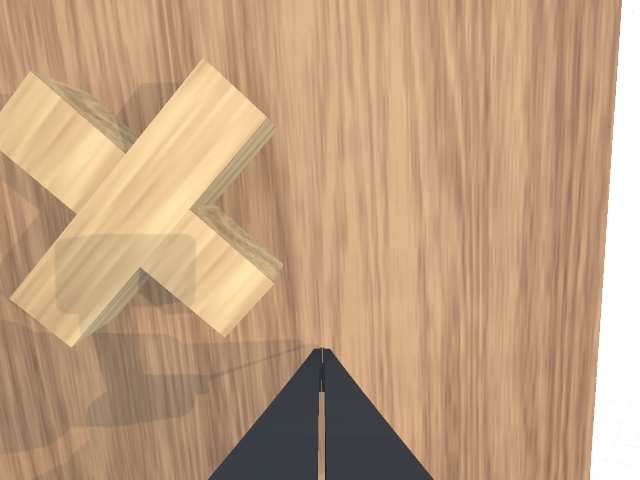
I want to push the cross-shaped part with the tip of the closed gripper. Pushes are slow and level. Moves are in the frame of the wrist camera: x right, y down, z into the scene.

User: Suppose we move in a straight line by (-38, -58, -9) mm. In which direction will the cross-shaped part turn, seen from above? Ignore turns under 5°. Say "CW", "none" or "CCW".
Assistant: CCW
